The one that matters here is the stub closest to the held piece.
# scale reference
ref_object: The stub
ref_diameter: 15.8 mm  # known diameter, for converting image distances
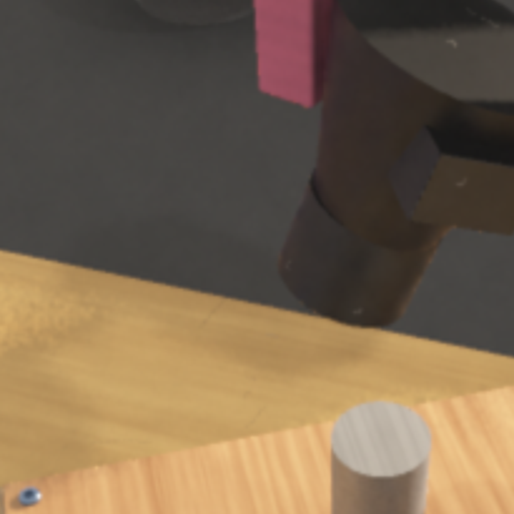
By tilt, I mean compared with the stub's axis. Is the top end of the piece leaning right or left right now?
Right
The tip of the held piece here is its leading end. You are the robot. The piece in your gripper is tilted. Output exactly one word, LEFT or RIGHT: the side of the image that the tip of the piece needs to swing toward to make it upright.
RIGHT
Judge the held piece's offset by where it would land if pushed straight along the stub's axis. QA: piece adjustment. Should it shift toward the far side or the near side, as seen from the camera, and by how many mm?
Near side, 5.8 mm
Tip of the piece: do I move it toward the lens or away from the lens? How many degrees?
Away from the lens, 5°
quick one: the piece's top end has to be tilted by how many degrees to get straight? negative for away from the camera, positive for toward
+5°
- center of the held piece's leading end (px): (342, 282)
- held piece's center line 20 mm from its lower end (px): (394, 167)
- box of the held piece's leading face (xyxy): [277, 239, 405, 329]
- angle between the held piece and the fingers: 20°
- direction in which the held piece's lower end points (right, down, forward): [-0.34, 0.69, 0.64]
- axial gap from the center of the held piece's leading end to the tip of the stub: 26.8 mm
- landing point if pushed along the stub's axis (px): (341, 410)
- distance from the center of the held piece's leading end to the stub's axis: 8.6 mm
